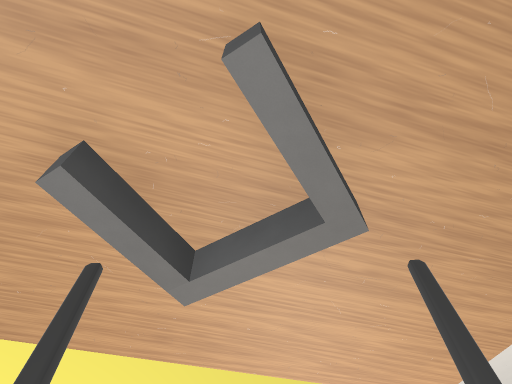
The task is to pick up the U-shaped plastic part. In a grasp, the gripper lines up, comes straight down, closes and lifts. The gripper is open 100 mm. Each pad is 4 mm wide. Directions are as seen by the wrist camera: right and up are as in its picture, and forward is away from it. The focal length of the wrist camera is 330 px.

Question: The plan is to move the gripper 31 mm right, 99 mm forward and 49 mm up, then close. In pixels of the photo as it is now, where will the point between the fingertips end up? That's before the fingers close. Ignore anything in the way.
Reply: (304, 151)

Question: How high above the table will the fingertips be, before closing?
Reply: 17 mm

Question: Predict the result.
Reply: It swings in the fingers, since they grip too far from its center of mass.
